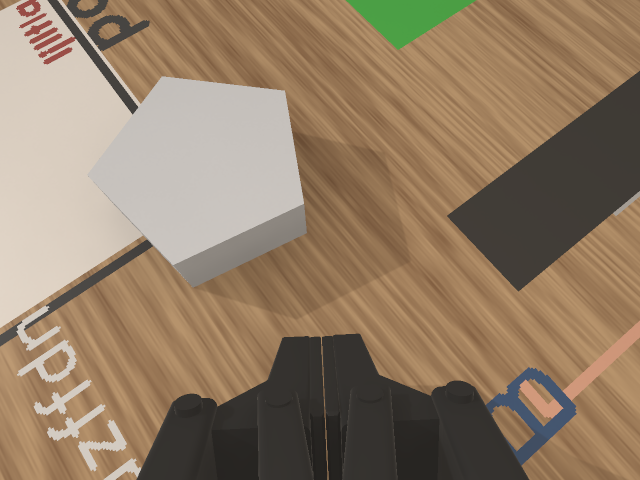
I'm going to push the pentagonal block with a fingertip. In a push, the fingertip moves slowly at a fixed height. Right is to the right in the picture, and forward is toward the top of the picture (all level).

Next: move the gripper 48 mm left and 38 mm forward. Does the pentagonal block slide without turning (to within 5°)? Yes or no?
No
